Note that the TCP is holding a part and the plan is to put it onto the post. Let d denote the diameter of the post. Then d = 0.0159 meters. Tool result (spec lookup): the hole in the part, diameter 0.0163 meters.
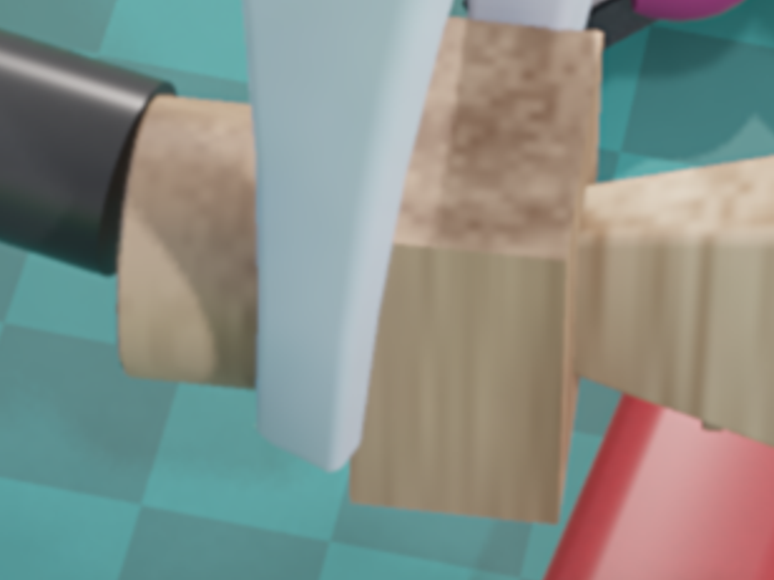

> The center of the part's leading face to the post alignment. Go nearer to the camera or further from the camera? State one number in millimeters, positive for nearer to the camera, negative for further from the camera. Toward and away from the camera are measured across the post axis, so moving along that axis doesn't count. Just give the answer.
-3.1
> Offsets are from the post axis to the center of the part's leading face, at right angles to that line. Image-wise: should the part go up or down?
Up
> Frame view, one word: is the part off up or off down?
down
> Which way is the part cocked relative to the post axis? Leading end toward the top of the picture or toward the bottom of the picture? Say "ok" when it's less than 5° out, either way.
Down
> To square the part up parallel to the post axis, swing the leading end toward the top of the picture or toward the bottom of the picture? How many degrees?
Up, 12°
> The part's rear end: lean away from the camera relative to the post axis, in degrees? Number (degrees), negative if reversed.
6
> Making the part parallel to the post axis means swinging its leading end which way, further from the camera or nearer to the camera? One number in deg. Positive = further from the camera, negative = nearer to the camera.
6
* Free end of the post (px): (138, 179)
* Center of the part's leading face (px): (142, 236)
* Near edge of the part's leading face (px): (120, 227)
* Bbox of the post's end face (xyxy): [97, 82, 178, 277]
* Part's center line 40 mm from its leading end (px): (664, 290)
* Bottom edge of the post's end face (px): (106, 277)
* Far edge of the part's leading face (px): (162, 244)
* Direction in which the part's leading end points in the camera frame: [-0.99, -0.10, 0.06]
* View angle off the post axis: 75°
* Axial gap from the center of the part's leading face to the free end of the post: 2.5 mm
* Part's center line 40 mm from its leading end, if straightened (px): (637, 396)
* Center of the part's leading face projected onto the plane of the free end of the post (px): (111, 226)
